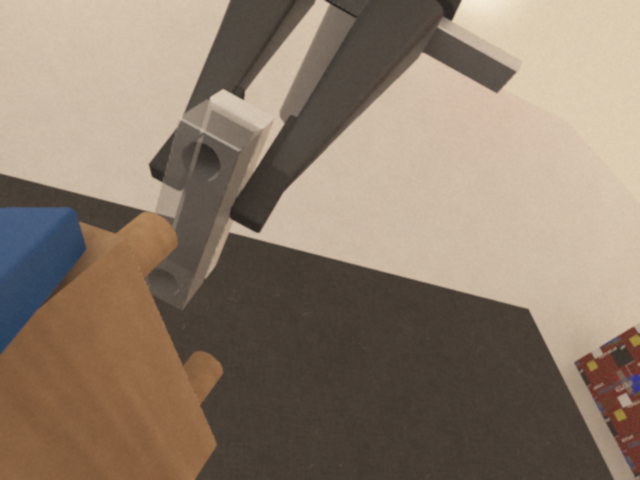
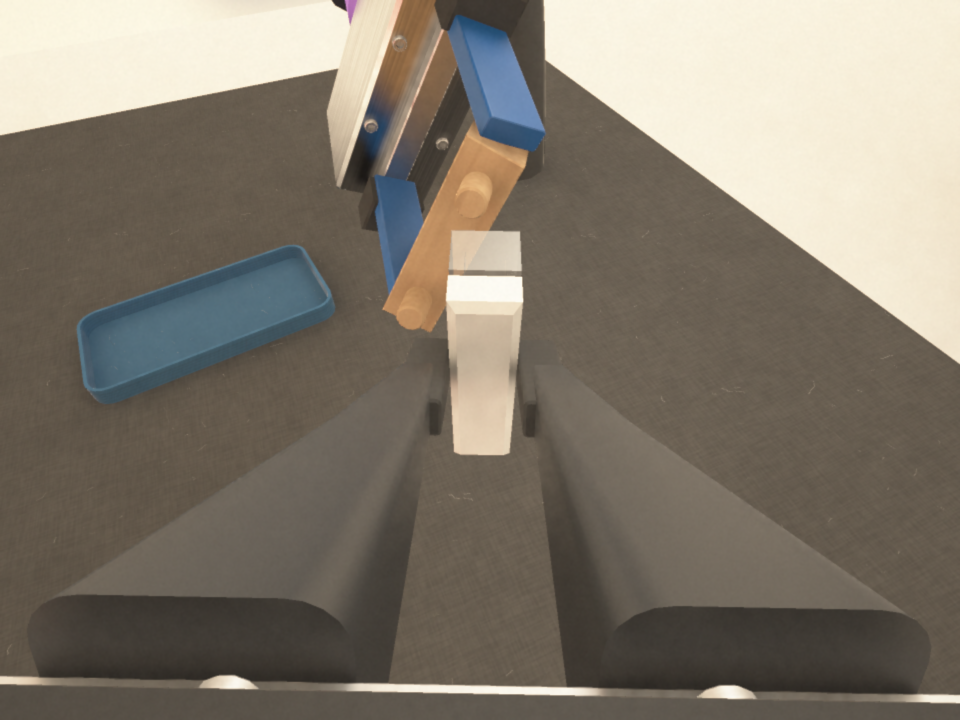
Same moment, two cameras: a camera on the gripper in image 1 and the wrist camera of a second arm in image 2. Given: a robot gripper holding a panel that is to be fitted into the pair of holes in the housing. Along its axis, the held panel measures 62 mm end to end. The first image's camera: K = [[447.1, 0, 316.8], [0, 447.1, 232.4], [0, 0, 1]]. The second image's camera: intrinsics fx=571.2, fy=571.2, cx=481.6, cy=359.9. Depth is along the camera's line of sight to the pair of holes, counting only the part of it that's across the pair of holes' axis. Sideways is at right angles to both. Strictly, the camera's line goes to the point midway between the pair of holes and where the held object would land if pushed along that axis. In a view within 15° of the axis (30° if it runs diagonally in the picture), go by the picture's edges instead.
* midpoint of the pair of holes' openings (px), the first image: (180, 228)
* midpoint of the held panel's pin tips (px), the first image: (188, 304)
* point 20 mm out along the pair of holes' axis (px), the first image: (132, 277)
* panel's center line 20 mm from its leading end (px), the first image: (119, 381)
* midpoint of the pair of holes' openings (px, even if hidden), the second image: (484, 319)
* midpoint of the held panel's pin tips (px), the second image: (437, 266)
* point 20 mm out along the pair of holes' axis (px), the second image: (485, 267)
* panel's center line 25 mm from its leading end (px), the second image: (453, 227)
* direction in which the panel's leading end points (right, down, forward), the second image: [-0.14, 0.61, -0.78]
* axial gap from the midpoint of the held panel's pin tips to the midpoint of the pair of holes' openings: 19.9 mm
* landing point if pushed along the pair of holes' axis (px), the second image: (432, 317)
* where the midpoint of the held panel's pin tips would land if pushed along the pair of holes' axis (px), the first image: (227, 252)

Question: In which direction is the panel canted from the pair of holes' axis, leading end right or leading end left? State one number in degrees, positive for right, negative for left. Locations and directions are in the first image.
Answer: +4

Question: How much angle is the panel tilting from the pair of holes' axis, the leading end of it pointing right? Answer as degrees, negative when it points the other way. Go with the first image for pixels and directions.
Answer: +4

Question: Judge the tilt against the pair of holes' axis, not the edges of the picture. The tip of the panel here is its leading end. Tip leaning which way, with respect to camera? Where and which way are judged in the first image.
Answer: Toward the camera.

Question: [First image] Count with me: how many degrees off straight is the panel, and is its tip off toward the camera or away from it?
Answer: 13 degrees, toward the camera.

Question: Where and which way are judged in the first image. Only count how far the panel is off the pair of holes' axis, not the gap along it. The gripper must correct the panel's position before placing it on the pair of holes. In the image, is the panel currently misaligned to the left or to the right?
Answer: To the right

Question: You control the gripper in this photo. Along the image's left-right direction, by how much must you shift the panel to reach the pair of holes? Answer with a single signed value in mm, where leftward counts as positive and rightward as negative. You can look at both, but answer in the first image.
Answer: +12.6 mm

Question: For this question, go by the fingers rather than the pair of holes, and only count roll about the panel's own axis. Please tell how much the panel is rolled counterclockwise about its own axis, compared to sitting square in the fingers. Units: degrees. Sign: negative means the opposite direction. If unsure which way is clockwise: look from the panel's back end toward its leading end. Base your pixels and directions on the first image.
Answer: -1

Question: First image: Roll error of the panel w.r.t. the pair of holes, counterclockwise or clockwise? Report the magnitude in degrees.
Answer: 25° counterclockwise

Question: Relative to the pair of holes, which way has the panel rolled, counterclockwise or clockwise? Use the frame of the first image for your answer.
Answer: counterclockwise

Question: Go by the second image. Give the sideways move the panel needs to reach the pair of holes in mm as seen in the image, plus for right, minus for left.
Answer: +13.1 mm

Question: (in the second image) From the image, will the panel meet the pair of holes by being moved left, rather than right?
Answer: No

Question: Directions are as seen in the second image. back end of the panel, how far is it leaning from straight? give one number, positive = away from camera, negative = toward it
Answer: +11°
